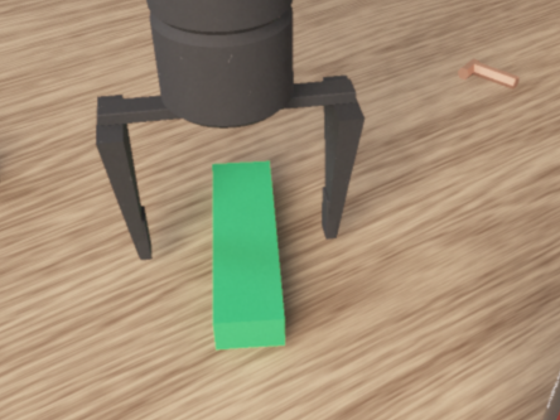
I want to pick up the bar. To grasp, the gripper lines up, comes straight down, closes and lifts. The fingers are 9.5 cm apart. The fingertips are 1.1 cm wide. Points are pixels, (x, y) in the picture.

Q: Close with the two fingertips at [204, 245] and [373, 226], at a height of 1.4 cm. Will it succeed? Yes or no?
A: Yes
